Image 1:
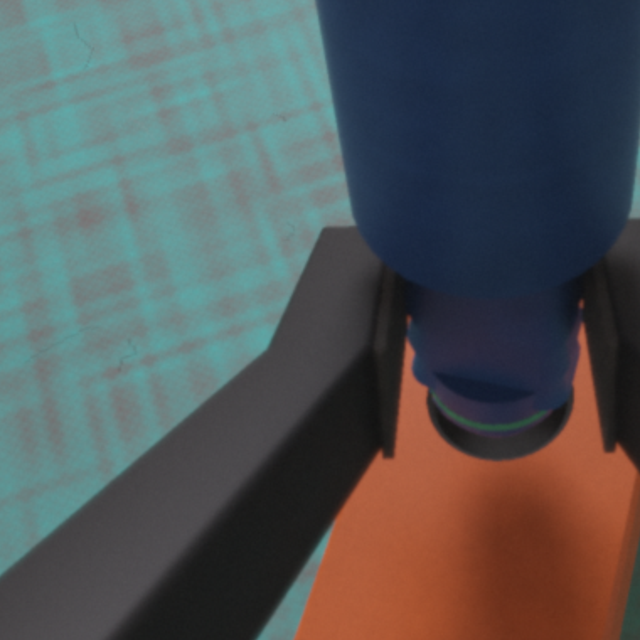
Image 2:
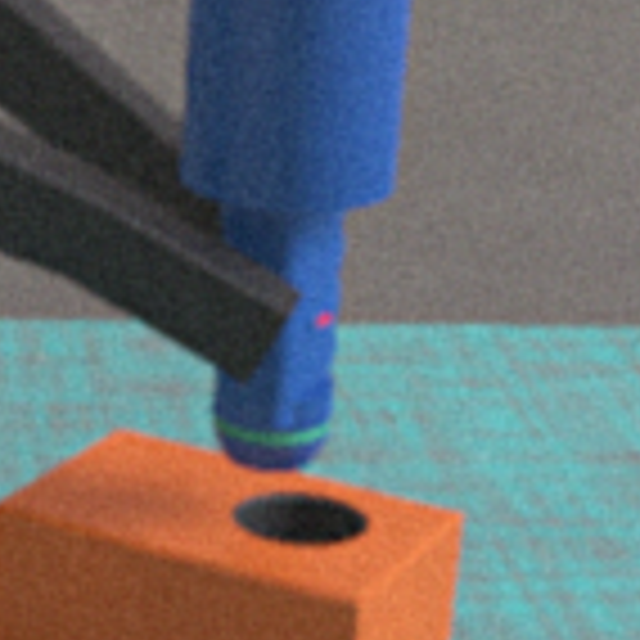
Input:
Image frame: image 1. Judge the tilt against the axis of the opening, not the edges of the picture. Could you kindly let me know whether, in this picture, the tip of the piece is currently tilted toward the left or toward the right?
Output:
The tip is tilted toward the left.

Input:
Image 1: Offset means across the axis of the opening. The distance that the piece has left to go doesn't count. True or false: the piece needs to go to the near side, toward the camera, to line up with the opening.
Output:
False

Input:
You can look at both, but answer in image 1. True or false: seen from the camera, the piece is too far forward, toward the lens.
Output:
True

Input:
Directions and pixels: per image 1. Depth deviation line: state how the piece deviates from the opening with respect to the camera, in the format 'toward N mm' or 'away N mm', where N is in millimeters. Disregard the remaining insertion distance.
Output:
toward 4.9 mm
